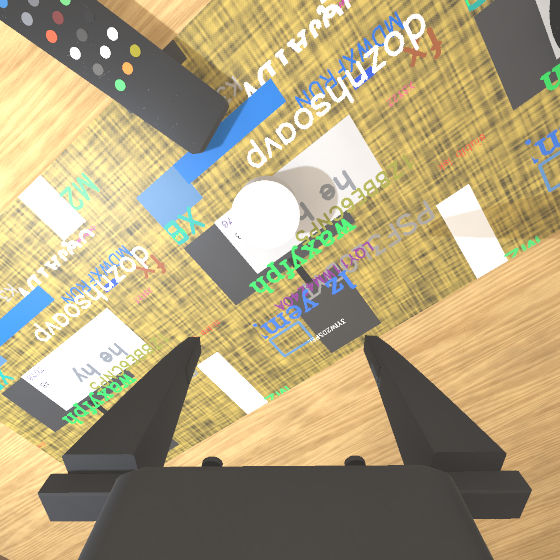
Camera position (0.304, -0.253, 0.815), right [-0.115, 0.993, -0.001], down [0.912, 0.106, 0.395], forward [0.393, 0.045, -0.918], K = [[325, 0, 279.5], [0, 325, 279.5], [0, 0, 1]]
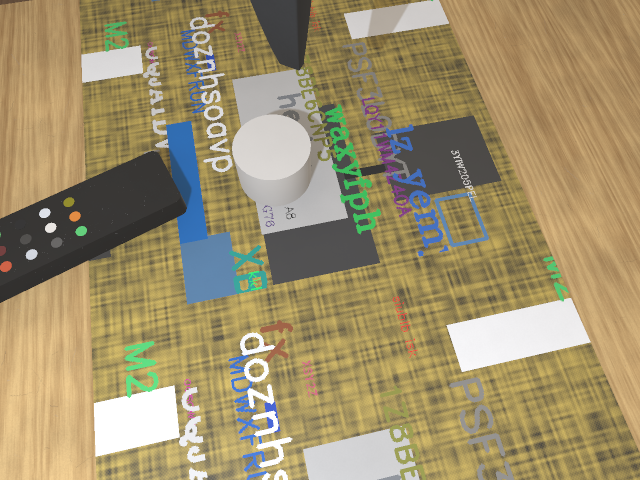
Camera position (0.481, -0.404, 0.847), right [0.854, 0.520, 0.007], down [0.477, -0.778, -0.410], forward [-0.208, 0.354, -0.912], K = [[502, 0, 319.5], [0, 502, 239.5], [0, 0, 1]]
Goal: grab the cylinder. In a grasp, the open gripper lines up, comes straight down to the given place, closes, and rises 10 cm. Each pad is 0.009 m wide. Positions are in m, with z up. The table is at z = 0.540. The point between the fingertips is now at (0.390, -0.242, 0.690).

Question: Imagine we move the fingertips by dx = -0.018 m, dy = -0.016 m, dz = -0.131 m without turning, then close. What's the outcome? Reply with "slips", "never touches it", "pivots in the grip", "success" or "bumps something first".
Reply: success

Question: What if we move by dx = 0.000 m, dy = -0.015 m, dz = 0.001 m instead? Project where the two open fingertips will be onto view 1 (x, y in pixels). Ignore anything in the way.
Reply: (167, 341) and (331, 340)

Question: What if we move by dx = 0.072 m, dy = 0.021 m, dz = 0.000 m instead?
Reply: (236, 457) and (372, 456)

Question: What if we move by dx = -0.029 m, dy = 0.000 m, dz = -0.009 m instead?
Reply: (206, 278) and (373, 277)

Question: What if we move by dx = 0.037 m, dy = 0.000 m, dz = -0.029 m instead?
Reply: (210, 368) and (338, 367)

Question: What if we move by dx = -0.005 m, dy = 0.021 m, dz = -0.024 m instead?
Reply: (251, 314) and (394, 313)

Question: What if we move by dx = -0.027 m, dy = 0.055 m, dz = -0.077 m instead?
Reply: (313, 249) and (428, 247)

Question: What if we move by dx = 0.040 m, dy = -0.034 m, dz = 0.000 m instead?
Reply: (131, 404) and (280, 402)

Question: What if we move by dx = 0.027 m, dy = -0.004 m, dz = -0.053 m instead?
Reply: (211, 330) and (328, 329)
